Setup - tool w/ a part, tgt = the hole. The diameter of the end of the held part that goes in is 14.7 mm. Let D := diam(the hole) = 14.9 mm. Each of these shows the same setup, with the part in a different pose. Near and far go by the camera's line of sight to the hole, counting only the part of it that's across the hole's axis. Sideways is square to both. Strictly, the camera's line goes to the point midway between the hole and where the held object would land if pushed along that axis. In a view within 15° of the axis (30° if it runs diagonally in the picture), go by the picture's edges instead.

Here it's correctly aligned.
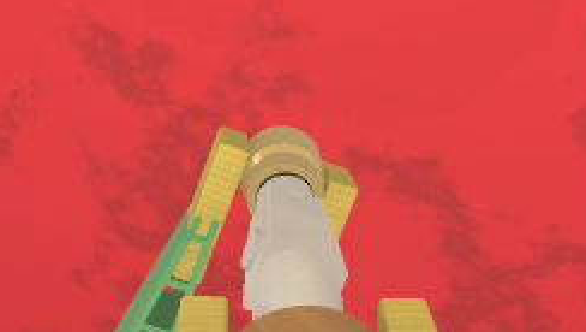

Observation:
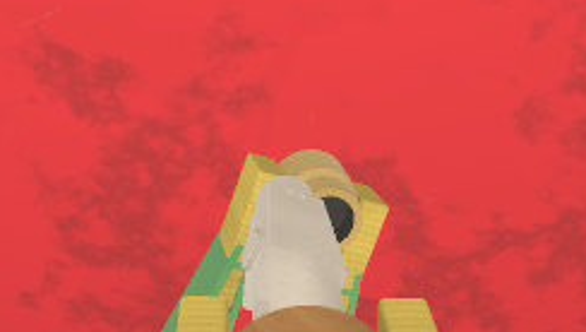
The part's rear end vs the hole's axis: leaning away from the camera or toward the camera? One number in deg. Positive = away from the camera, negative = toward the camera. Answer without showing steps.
-4
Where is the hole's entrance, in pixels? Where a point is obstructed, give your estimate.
[327, 222]
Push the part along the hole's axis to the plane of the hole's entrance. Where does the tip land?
[282, 194]
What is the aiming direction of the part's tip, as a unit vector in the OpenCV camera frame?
[0.00, -0.30, 0.95]

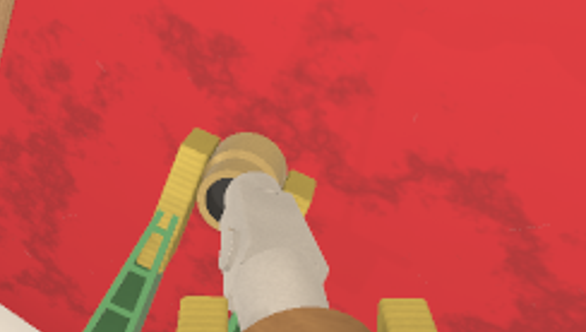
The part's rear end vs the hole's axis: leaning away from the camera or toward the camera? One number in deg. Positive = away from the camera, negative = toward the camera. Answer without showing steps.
-8
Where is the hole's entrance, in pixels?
[231, 202]
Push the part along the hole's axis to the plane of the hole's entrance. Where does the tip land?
[260, 180]
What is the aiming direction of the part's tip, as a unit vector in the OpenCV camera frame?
[-0.11, -0.32, 0.94]

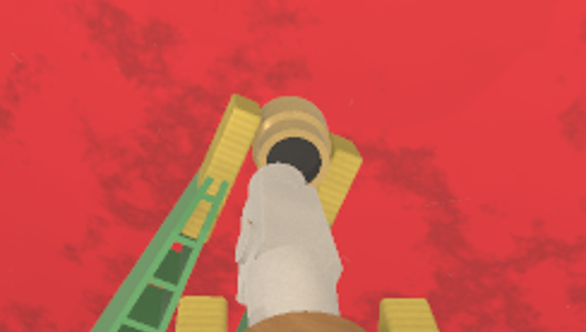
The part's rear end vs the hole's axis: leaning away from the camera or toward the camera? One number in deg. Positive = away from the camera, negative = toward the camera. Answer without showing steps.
4
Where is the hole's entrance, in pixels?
[293, 162]
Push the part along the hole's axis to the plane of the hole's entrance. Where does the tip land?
[275, 164]
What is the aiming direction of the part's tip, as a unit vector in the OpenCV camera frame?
[-0.02, -0.36, 0.93]

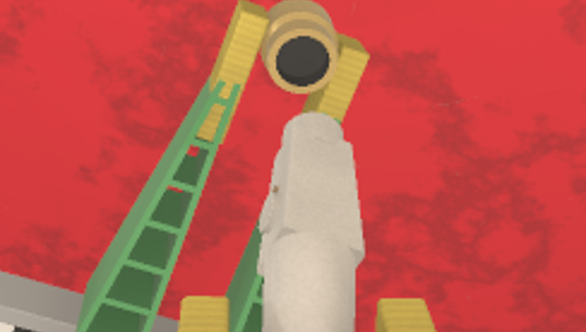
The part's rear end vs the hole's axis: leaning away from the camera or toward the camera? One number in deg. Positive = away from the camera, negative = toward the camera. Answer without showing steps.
12
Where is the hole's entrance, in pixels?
[302, 61]
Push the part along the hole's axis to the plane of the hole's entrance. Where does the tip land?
[302, 84]
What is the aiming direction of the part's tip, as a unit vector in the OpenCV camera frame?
[0.09, -0.59, 0.81]

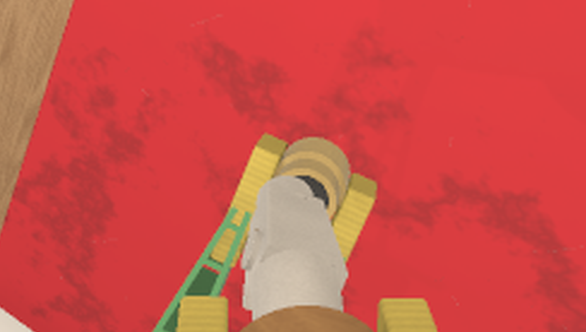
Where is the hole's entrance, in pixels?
[303, 198]
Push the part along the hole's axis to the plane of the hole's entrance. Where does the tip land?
[304, 158]
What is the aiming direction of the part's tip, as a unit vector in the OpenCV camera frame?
[0.00, -0.30, 0.95]

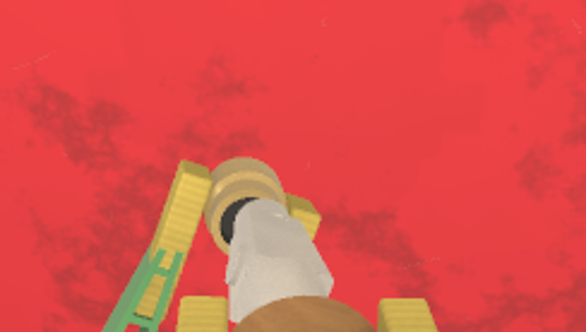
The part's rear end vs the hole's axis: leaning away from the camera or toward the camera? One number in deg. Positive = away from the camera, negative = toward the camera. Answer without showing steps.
0
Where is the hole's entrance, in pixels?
[249, 225]
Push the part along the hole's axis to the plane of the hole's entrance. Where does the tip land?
[262, 224]
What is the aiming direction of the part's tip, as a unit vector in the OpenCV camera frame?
[-0.08, -0.19, 0.98]

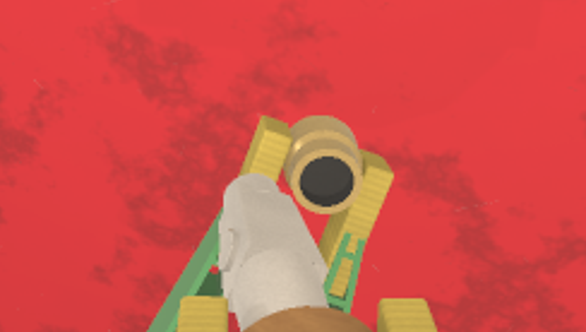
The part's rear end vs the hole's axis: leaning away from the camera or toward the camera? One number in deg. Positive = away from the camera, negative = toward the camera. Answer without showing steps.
2
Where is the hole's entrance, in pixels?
[326, 181]
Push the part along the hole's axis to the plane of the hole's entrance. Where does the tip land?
[251, 174]
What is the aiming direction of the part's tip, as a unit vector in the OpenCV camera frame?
[-0.12, -0.31, 0.94]
